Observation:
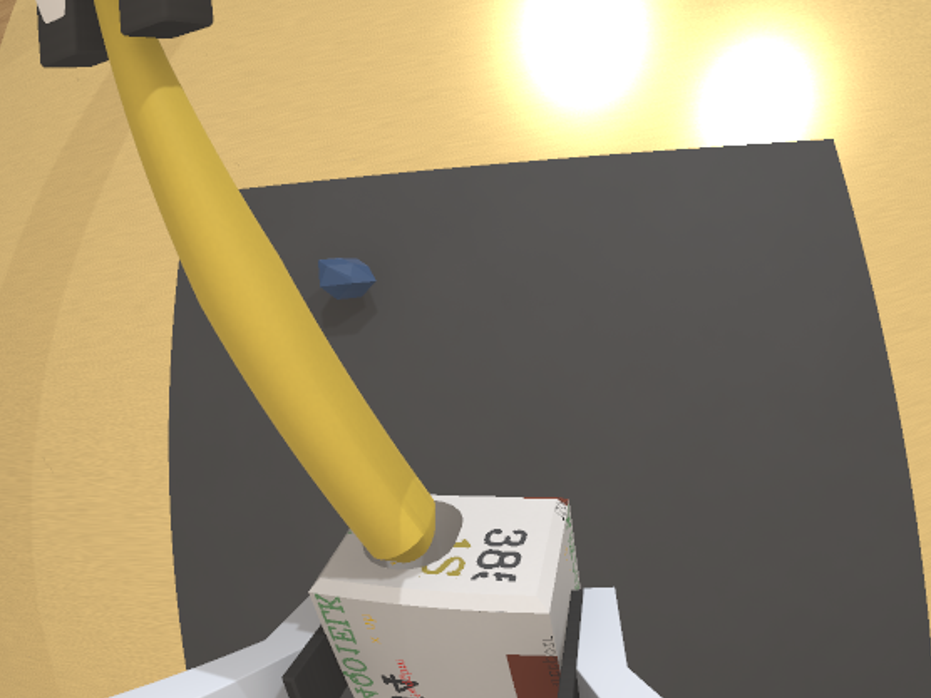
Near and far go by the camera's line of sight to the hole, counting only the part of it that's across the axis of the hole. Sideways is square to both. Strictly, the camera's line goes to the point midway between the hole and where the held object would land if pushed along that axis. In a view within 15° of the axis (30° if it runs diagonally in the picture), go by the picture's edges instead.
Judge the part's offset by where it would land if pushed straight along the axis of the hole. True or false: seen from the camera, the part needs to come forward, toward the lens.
False

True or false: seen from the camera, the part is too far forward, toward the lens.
True

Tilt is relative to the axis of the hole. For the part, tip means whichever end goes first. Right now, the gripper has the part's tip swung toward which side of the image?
Right
